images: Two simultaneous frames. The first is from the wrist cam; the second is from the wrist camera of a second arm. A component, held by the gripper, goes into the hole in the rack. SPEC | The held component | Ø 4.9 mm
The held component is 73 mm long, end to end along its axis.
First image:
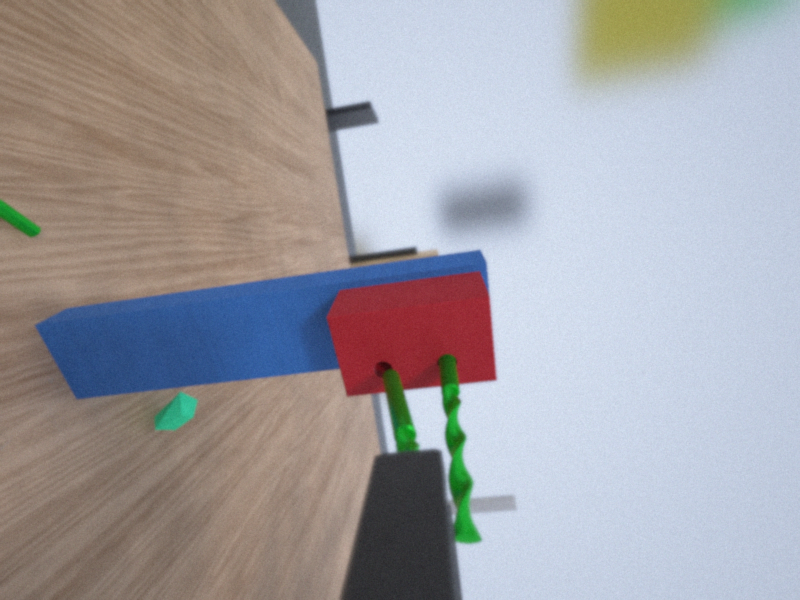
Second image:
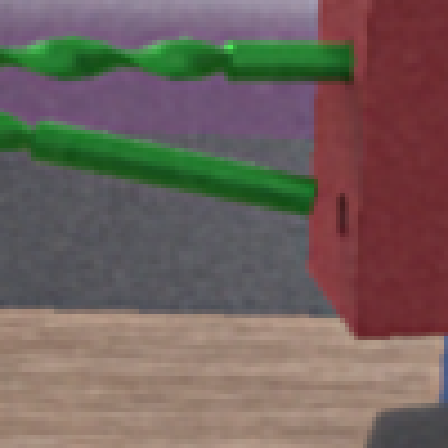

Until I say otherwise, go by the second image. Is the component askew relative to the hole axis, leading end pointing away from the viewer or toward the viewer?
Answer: Toward
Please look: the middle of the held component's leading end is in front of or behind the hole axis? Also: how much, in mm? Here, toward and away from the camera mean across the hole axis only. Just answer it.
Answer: In front, 1.0 mm
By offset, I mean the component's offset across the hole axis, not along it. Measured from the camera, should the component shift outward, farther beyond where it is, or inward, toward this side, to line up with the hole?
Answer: Outward
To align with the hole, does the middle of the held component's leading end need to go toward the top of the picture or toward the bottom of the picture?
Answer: Down
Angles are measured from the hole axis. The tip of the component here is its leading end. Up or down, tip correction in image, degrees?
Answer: Up 13°
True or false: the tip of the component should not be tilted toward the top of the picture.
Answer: False
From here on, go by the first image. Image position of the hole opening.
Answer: (383, 369)
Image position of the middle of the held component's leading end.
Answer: (390, 377)
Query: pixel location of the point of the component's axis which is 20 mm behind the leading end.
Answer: (398, 408)
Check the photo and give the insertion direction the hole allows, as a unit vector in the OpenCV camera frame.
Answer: [0.04, -0.39, 0.92]
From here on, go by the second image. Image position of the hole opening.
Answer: (342, 216)
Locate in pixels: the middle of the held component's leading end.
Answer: (315, 198)
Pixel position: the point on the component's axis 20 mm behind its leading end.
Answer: (145, 163)
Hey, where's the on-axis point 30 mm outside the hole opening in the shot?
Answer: (81, 223)
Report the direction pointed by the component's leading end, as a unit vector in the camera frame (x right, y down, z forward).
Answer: [0.96, 0.22, 0.20]
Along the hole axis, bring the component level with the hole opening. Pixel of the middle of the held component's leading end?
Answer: (344, 197)
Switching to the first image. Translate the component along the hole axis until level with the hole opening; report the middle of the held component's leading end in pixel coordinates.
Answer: (391, 370)
